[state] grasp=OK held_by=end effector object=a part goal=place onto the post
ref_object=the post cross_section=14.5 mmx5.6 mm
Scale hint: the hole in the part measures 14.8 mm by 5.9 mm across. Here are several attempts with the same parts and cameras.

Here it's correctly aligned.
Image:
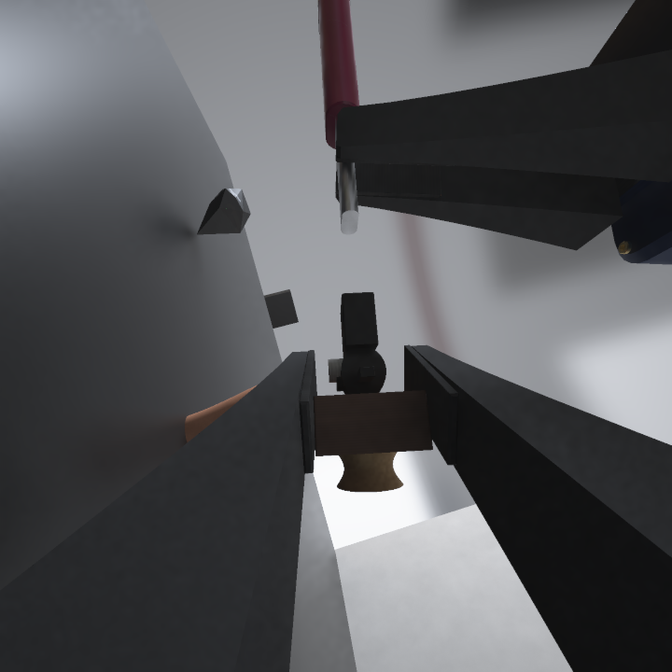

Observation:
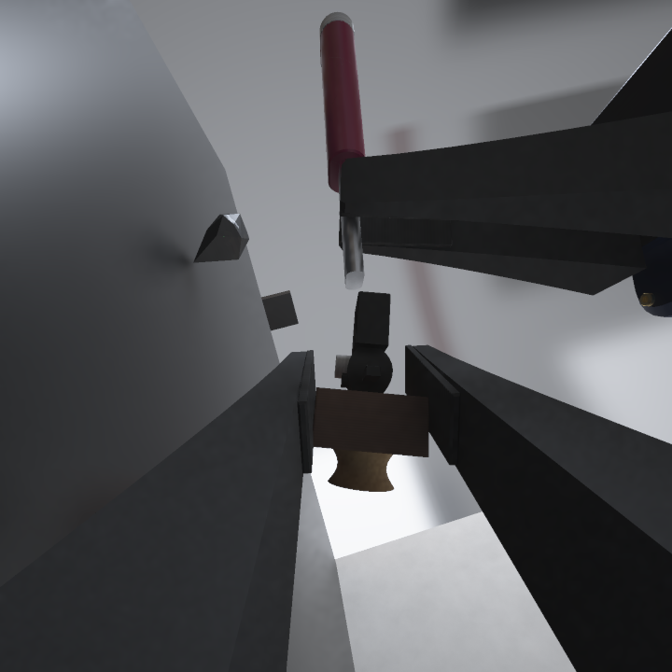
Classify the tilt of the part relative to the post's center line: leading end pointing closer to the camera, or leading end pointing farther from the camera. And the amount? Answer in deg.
Farther, 1.3°
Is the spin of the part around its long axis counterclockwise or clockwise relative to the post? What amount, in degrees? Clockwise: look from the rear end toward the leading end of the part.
0.0°
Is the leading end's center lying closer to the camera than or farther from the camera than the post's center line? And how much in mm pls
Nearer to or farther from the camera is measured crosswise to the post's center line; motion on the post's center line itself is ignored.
Farther, 3.1 mm
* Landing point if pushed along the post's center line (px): (369, 283)
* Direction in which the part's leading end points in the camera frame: [0.09, -0.96, 0.27]

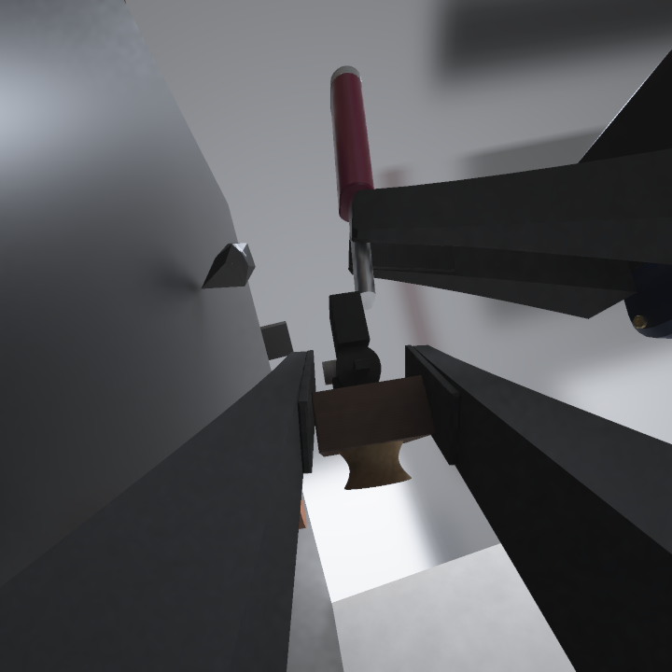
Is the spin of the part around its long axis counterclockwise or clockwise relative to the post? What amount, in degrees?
Counterclockwise, 1.2°
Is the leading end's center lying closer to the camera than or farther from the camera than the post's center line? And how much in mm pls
Closer, 3.6 mm
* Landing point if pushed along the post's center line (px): (343, 298)
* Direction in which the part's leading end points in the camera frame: [-0.16, -0.92, 0.35]

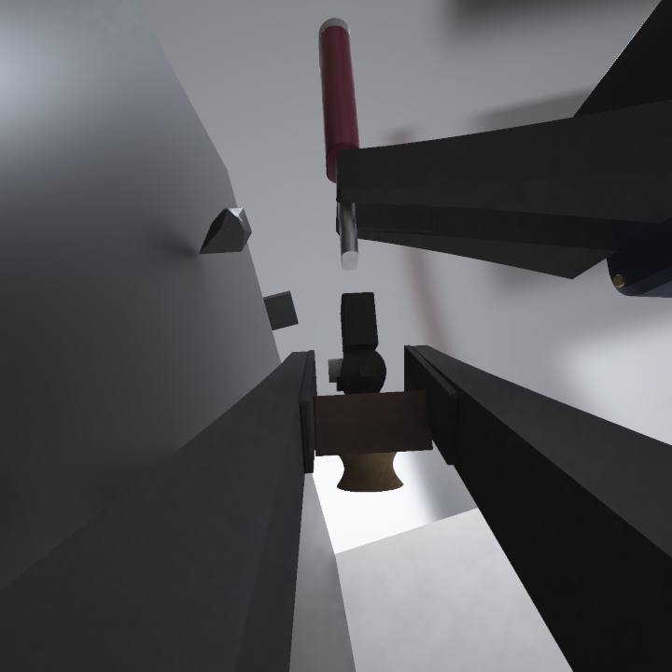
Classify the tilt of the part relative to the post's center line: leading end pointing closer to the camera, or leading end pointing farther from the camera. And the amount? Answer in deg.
0.0°
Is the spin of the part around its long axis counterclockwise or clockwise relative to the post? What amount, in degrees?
0.0°
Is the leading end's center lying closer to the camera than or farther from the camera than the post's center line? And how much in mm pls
Closer, 6.2 mm
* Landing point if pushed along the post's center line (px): (351, 252)
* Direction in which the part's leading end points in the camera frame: [-0.05, -0.96, 0.27]

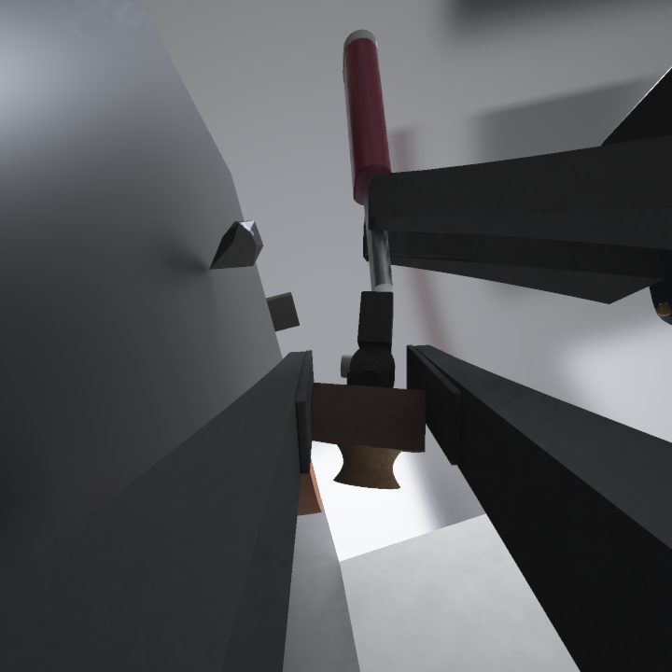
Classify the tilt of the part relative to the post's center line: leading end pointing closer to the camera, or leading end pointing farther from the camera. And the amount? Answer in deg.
Farther, 4.1°
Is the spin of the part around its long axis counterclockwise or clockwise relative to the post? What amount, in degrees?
Counterclockwise, 9.3°
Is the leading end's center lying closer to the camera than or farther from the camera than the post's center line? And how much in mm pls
Closer, 0.7 mm
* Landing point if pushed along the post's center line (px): (377, 292)
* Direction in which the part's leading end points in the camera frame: [0.10, -0.95, 0.31]

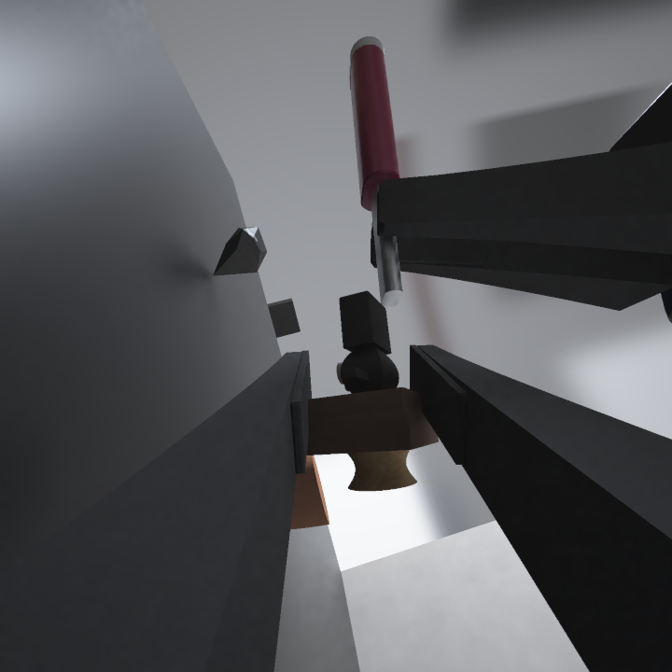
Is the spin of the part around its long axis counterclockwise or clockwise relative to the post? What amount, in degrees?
Counterclockwise, 25.3°
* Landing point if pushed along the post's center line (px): (363, 301)
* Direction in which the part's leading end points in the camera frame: [-0.07, -0.96, 0.28]
